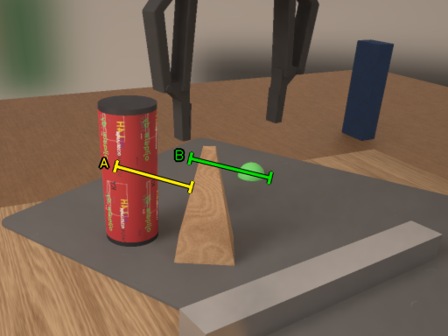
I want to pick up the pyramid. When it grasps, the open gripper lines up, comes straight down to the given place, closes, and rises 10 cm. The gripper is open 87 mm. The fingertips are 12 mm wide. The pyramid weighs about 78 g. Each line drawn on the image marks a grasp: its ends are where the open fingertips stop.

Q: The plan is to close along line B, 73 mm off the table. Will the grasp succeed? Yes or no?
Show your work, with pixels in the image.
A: Open fingertips: (190, 158) and (270, 177)
Way in: clear.
Between the pads: nothing. They close 15 mm to the side of it.
Answer: No
